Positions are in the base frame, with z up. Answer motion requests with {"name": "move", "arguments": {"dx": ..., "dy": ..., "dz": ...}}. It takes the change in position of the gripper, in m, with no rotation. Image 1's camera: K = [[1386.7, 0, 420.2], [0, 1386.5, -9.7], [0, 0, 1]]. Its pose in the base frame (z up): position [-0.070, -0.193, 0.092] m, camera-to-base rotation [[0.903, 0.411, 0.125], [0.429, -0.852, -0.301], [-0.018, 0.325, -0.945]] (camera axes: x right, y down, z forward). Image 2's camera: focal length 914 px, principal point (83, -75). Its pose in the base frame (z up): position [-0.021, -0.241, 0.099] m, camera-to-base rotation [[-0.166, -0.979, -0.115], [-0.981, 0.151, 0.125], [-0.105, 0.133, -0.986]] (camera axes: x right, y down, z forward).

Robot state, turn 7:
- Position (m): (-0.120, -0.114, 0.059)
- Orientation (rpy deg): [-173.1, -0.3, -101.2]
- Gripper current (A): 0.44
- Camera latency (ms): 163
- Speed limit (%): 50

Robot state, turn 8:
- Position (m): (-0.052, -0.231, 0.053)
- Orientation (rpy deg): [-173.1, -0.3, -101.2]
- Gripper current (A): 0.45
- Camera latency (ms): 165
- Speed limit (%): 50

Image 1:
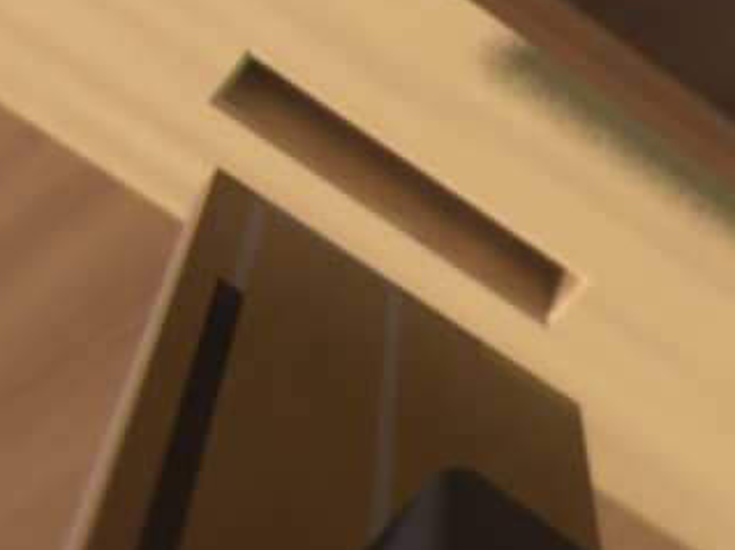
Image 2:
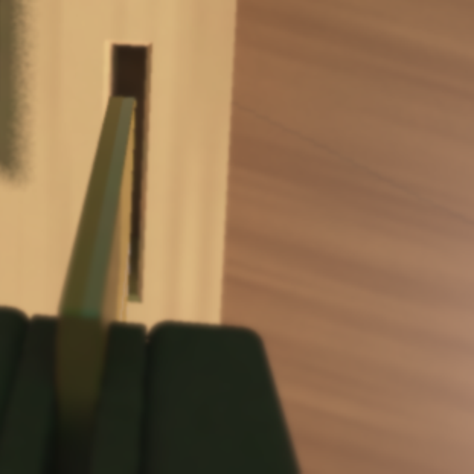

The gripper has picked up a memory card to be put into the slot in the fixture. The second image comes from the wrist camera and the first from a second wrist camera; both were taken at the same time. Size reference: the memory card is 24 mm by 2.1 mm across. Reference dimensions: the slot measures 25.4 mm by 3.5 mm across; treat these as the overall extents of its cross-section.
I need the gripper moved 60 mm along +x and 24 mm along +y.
{"name": "move", "arguments": {"dx": 0.060, "dy": 0.024, "dz": 0.000}}
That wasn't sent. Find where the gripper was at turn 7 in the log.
(-0.120, -0.114, 0.059)
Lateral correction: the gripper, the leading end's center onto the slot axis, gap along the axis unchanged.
{"name": "move", "arguments": {"dx": 0.000, "dy": 0.000, "dz": 0.000}}
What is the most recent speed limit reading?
50%
